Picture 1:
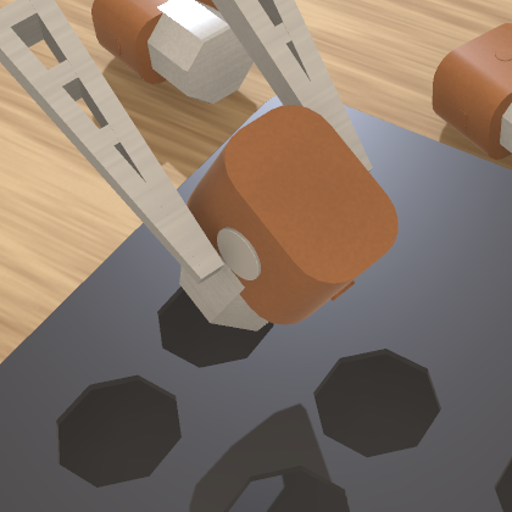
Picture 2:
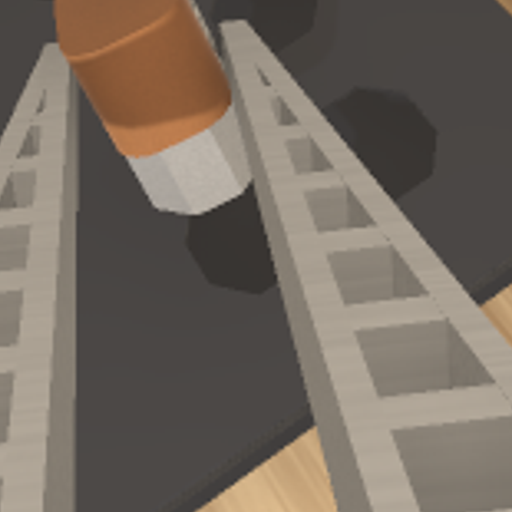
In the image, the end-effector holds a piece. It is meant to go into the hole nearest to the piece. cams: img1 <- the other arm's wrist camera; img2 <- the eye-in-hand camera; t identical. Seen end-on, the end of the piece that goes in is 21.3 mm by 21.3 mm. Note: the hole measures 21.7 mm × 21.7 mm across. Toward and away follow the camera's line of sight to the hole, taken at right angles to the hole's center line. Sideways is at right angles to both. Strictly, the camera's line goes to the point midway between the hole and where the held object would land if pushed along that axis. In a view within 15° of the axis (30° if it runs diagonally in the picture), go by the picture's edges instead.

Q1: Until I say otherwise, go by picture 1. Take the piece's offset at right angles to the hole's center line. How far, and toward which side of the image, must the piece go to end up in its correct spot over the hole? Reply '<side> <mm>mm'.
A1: left 5mm
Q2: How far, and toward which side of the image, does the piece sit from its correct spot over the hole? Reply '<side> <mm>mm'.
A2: right 5mm
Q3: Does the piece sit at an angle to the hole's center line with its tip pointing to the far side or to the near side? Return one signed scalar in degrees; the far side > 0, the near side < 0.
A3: +23
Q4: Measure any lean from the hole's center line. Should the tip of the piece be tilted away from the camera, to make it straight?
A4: No
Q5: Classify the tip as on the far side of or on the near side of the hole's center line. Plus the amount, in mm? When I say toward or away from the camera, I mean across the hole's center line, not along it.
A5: Near side, 4 mm
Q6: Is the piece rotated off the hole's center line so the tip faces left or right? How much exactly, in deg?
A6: Left, 21°
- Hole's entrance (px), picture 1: (215, 318)
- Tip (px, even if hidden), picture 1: (236, 273)
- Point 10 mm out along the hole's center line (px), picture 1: (209, 285)
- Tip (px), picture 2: (207, 168)
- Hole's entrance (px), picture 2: (246, 228)
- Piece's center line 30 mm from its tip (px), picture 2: (133, 32)
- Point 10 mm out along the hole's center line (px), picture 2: (237, 209)
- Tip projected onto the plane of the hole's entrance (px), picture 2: (223, 202)
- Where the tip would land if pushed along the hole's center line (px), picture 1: (244, 329)
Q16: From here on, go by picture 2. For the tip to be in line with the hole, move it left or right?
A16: Right
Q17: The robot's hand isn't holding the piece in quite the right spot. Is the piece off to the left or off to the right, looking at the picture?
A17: It's off to the left.
